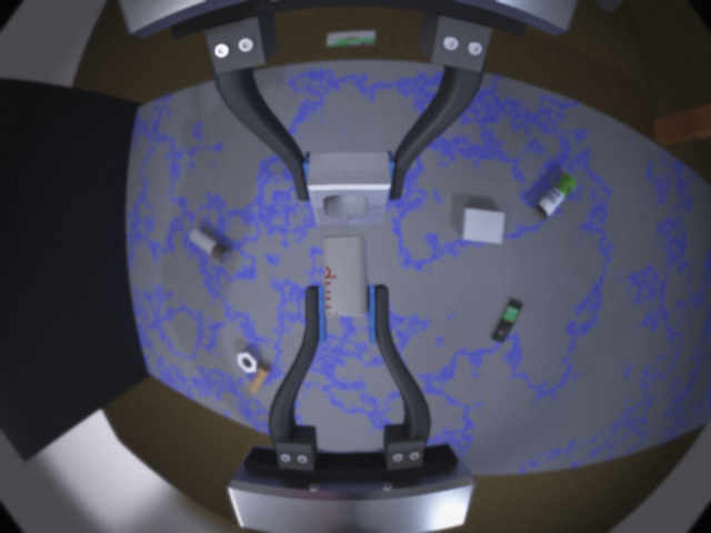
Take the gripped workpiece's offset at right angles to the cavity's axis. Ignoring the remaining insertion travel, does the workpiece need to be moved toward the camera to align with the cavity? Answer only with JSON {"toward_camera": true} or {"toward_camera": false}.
{"toward_camera": true}

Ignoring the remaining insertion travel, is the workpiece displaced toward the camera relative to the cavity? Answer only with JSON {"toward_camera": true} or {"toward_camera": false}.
{"toward_camera": false}

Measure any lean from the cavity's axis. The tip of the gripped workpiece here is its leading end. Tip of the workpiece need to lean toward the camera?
No

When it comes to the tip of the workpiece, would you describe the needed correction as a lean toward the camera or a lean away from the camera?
Away

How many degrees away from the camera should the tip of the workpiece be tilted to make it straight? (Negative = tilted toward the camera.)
12°
